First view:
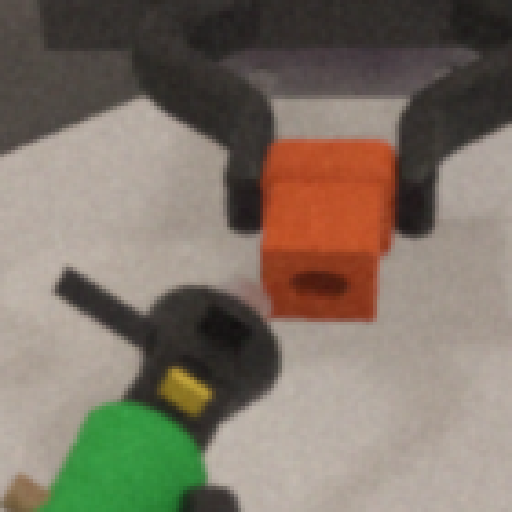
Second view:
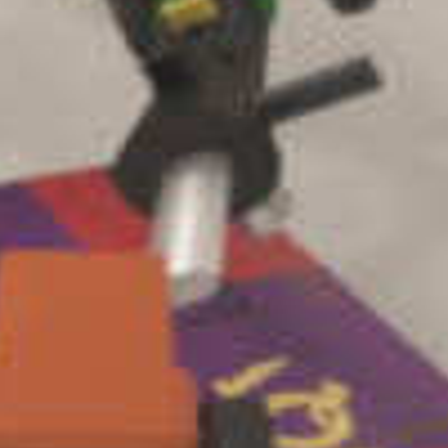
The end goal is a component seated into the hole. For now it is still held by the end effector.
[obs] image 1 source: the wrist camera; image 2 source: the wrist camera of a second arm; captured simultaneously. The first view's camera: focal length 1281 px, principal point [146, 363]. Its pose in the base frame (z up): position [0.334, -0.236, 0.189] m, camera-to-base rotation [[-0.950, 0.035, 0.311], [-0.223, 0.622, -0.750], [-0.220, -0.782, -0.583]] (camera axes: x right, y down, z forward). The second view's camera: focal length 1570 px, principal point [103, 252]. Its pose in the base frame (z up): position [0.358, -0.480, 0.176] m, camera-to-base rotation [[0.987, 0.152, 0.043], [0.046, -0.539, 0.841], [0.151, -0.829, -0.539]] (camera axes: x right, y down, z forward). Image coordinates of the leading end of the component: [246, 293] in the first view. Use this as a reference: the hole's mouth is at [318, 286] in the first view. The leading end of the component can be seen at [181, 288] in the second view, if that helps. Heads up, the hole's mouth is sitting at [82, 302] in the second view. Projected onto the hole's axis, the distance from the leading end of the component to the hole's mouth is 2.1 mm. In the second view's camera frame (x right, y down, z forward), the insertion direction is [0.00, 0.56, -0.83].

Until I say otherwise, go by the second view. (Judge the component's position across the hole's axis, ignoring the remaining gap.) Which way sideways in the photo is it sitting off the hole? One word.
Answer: right
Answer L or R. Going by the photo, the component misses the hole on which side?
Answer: R
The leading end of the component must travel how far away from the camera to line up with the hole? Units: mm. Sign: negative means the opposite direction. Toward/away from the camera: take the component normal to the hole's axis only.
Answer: -0.3
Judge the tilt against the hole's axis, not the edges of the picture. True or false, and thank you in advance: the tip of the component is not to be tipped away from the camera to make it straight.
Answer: True
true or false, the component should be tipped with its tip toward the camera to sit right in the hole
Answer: true
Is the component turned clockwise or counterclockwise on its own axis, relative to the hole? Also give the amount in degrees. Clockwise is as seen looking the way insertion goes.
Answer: clockwise, 31°
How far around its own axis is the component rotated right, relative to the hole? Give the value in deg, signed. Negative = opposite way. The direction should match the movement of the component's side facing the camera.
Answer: -31
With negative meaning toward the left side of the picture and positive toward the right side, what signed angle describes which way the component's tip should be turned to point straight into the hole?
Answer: +8°
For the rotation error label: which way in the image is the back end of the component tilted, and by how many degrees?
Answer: Right, 8°
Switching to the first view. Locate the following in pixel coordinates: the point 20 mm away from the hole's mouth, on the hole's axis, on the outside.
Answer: [304, 385]
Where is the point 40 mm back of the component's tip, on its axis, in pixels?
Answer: [146, 451]
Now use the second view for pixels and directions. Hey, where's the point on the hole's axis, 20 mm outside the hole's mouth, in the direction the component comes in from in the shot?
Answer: [84, 183]
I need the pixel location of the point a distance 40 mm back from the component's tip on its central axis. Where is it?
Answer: [215, 20]
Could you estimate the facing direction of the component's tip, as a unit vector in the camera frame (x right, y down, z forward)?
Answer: [-0.13, 0.70, -0.70]
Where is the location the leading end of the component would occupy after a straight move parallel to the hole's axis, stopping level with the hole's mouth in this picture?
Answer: [182, 302]
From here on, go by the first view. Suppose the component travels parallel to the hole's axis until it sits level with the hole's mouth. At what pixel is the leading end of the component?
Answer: [248, 283]
